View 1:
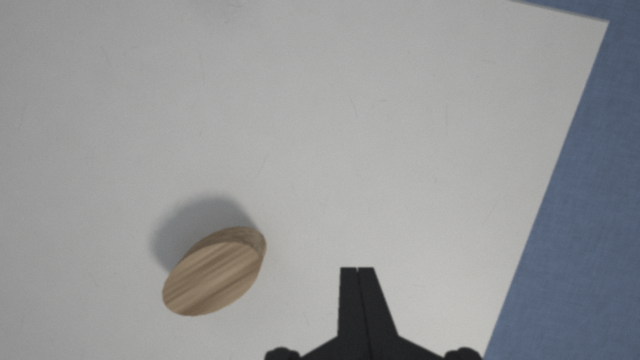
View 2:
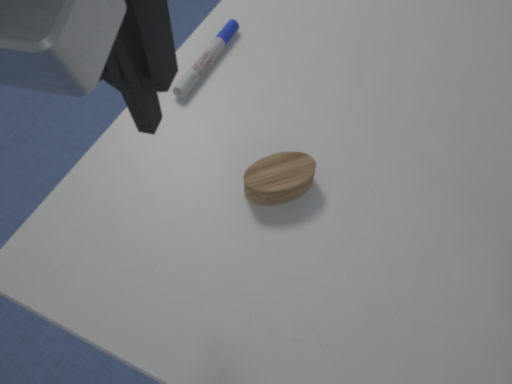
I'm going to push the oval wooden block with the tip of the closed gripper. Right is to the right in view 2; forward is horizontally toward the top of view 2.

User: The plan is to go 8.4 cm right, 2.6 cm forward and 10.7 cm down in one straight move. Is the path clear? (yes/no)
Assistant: no
